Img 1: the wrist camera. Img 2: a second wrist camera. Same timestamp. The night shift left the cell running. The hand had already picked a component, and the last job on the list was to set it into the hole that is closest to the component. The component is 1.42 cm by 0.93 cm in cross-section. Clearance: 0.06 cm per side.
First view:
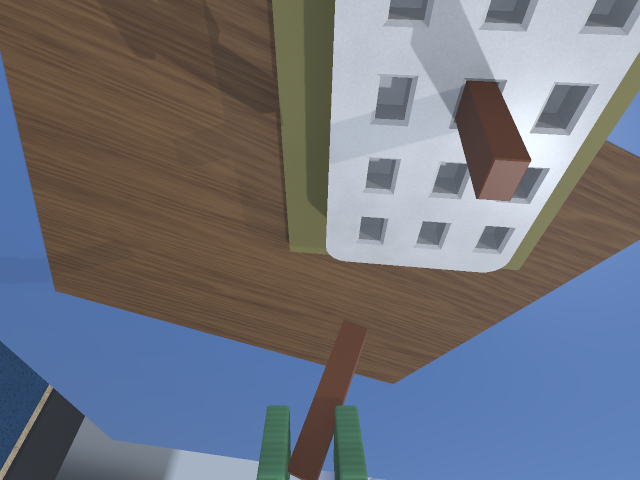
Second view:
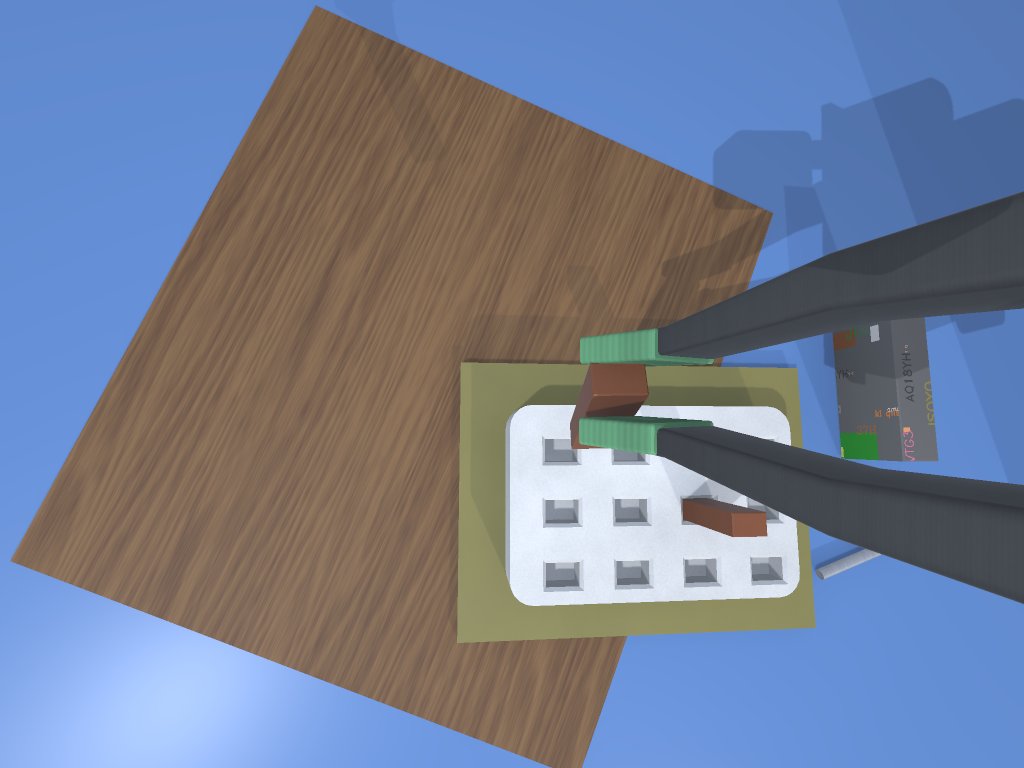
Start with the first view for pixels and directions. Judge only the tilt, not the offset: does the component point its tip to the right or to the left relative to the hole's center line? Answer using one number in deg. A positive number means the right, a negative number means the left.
16.6
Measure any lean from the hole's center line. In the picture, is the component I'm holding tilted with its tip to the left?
No
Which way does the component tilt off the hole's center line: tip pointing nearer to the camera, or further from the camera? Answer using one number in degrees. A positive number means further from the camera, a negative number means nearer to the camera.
-4.8
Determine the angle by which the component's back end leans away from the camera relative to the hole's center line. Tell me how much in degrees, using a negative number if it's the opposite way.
4.8
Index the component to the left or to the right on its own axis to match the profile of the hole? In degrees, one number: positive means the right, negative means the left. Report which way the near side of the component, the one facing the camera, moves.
0.0
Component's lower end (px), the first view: (354, 331)
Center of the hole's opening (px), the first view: (371, 231)
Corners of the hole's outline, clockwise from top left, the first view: (361, 218), (384, 220), (380, 242), (358, 241)
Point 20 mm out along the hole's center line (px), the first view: (370, 264)
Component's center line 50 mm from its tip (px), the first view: (303, 473)
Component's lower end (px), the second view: (590, 436)
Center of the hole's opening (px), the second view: (562, 450)
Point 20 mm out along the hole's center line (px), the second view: (571, 451)
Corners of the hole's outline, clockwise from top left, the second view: (545, 438), (578, 439), (578, 461), (545, 462)
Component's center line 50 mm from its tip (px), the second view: (618, 380)
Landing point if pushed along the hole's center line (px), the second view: (560, 437)
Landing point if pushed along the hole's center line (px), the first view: (358, 231)
